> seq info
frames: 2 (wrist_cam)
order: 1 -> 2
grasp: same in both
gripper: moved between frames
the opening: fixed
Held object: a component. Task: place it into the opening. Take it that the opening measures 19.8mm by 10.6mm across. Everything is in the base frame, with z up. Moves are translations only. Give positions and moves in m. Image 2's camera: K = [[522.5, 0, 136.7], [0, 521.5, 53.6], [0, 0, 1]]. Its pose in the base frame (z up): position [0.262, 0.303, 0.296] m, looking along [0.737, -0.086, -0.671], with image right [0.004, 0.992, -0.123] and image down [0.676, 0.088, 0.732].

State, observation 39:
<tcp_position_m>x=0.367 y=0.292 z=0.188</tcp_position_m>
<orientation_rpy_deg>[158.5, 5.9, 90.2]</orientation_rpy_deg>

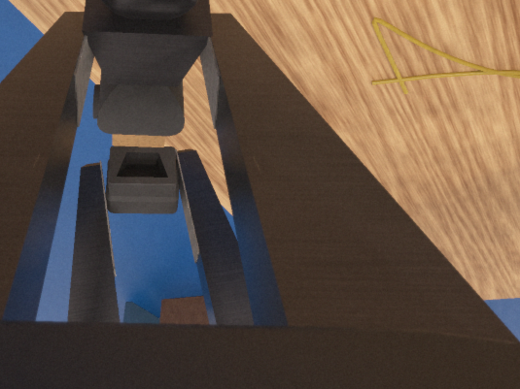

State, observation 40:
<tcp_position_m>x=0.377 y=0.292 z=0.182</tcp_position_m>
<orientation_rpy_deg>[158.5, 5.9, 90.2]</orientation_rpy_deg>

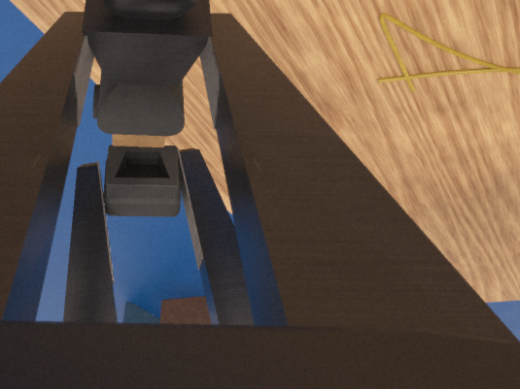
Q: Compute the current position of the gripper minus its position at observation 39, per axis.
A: x=0.010 y=0.000 z=-0.006

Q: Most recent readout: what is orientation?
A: [158.5, 5.9, 90.2]
